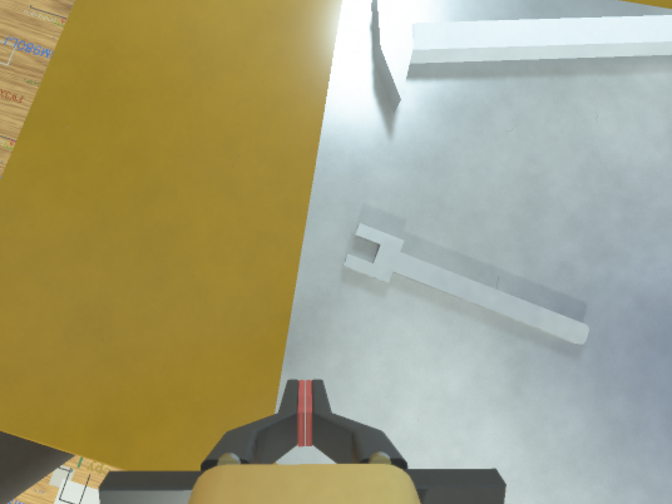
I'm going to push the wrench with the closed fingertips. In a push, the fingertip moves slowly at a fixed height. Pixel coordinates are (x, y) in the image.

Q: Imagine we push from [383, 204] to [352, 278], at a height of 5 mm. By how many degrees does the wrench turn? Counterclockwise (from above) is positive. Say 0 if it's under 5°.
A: 23

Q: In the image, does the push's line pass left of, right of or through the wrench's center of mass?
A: Left of it

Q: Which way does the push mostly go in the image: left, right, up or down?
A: down
